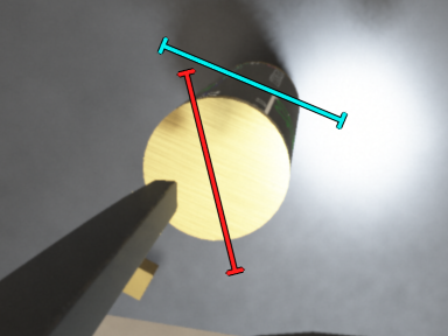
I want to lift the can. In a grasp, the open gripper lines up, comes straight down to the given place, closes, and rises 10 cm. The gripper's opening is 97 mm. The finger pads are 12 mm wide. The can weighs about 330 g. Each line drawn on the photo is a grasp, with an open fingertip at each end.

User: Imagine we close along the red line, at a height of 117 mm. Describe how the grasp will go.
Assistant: It's held firmly, and lifts cleanly.
